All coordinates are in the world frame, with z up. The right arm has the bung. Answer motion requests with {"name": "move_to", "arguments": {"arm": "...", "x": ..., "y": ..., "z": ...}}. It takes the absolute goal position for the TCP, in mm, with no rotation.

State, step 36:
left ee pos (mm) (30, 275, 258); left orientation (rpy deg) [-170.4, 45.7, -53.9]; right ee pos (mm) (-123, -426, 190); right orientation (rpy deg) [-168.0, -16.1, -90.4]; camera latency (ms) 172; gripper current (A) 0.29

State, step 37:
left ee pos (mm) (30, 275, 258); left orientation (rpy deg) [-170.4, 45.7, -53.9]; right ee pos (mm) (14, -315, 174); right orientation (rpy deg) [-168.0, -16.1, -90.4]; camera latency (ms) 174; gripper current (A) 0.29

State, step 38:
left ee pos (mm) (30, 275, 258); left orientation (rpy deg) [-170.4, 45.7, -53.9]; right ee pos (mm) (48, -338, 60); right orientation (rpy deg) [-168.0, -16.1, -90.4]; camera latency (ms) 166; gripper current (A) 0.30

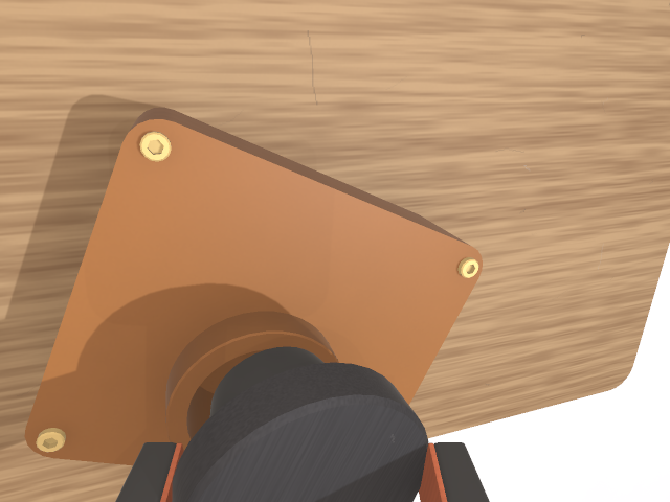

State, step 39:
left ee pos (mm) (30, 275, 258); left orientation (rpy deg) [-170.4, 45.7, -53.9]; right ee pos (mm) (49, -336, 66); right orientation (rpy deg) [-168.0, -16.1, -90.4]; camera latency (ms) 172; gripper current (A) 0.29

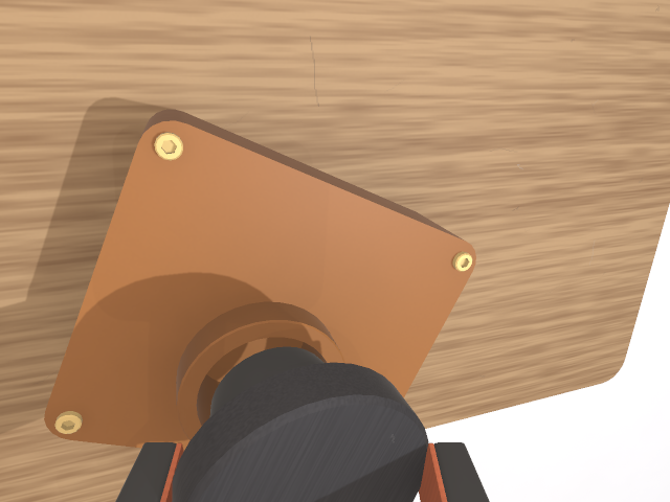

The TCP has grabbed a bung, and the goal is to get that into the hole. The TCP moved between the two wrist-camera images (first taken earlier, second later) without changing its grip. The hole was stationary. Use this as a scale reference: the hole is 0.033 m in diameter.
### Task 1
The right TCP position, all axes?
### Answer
(49, -336, 66)
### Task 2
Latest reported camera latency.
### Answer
172 ms
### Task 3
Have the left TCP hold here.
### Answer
{"name": "move_to", "arguments": {"arm": "left", "x": 30, "y": 275, "z": 258}}
